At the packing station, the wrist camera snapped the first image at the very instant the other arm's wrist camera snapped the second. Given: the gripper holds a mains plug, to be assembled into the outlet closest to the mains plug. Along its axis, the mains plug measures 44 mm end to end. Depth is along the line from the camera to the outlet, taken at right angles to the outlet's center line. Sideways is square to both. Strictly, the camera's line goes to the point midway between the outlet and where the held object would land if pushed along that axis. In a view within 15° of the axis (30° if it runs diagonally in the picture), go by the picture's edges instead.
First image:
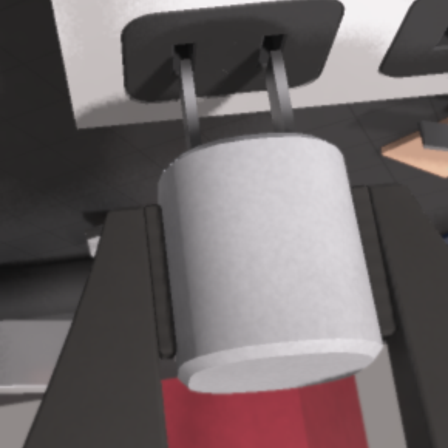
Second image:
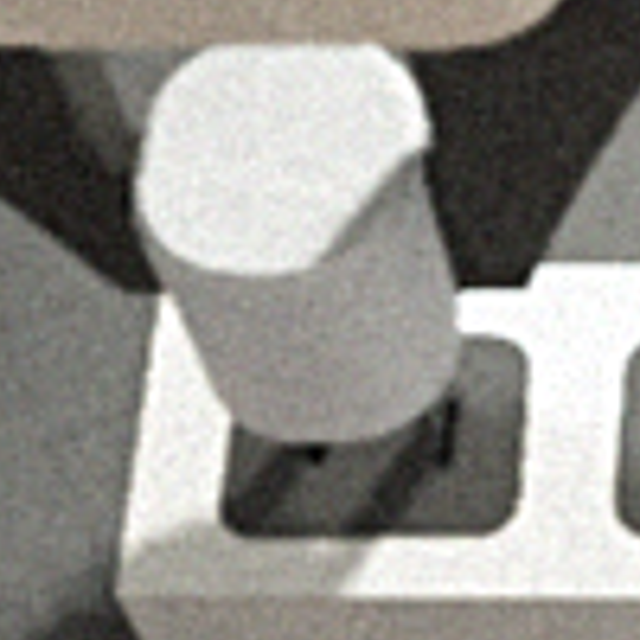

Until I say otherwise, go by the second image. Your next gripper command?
It's lined up and straight, so guide it straight in.
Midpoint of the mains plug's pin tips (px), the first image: [227, 65]
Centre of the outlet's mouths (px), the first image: [227, 55]
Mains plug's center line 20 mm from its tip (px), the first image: [247, 192]
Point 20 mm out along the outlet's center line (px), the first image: [246, 181]
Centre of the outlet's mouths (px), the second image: [376, 434]
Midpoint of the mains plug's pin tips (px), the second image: [372, 424]
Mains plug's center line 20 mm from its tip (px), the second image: [332, 311]
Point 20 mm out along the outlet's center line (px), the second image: [336, 323]
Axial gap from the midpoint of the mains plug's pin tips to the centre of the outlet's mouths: 2 mm
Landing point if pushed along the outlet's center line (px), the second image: [375, 433]
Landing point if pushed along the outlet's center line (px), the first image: [226, 55]
